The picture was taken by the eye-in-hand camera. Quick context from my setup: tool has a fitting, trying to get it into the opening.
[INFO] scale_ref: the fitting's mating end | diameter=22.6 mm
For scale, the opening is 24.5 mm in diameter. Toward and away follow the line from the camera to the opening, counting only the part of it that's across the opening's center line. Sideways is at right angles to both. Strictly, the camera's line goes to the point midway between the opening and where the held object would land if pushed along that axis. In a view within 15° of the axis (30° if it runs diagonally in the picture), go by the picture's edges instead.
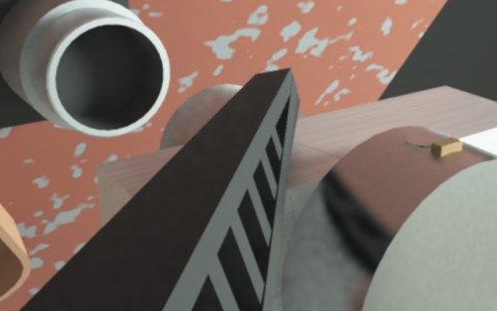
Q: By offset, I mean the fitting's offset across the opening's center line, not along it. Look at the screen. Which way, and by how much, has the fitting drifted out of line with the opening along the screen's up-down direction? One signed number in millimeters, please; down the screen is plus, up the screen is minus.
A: +0.8 mm
